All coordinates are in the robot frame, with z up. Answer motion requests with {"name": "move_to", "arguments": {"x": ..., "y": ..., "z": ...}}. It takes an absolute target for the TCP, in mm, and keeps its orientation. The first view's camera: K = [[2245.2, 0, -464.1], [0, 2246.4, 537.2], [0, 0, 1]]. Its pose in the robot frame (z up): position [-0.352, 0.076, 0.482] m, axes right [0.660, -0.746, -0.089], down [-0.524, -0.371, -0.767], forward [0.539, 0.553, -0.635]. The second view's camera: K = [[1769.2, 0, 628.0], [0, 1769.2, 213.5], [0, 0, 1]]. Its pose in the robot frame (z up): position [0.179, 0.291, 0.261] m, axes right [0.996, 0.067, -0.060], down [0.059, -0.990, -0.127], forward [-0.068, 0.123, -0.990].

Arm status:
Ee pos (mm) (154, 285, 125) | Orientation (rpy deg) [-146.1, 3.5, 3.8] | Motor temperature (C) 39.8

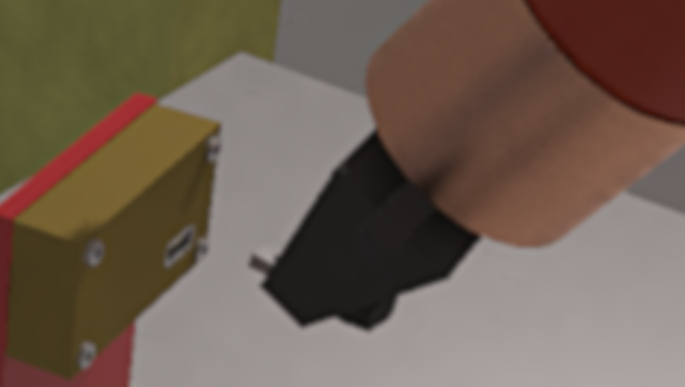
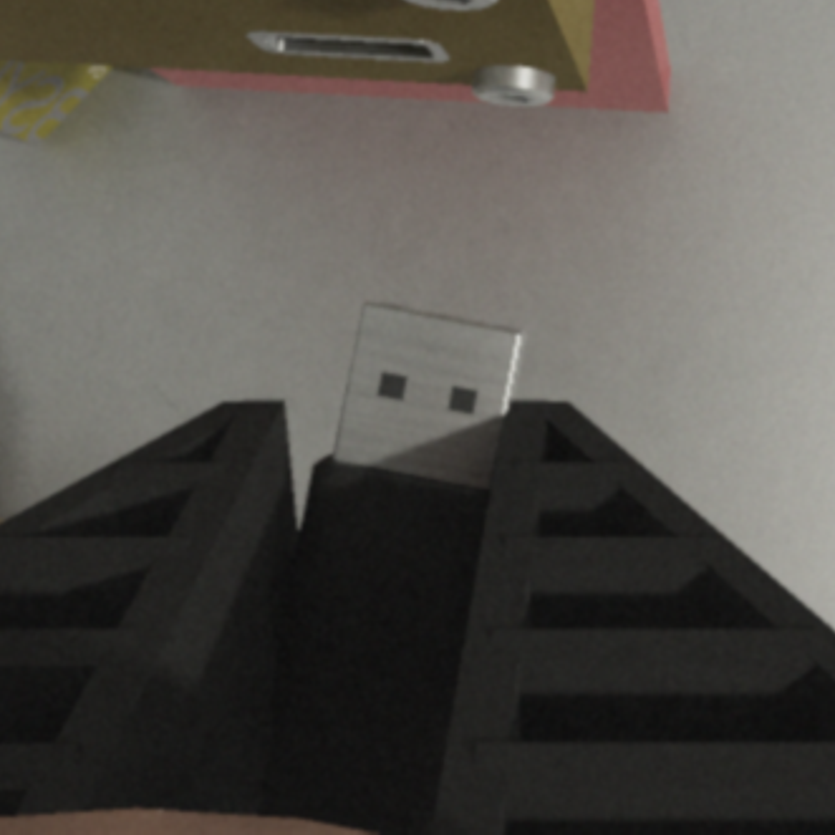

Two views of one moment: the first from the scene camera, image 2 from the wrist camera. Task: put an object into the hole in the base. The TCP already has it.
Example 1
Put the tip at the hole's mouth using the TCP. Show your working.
Now at (154, 285, 125)
Move by (-9, 20, 0)
x: 154 - 9 = 145
y: 285 + 20 = 305
z: 125 + 0 = 125
=> {"name": "move_to", "arguments": {"x": 145, "y": 305, "z": 125}}
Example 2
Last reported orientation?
[-146.1, 3.5, 3.8]
